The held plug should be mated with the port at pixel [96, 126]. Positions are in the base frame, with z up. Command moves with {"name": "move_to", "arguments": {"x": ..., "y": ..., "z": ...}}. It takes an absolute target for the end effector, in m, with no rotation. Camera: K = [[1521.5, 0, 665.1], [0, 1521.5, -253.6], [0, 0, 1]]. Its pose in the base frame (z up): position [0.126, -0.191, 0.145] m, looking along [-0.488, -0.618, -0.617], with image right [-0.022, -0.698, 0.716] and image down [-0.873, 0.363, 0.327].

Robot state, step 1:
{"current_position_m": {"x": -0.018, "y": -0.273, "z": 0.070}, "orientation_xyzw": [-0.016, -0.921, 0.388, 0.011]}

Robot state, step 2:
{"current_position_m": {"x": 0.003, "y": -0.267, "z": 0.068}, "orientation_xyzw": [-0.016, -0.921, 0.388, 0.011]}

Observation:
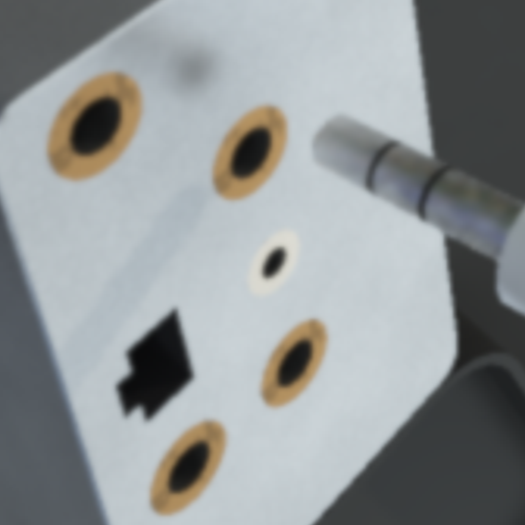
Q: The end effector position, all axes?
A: {"x": 0.003, "y": -0.267, "z": 0.068}
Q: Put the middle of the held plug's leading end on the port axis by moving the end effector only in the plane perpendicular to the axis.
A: {"name": "move_to", "arguments": {"x": 0.016, "y": -0.247, "z": 0.072}}
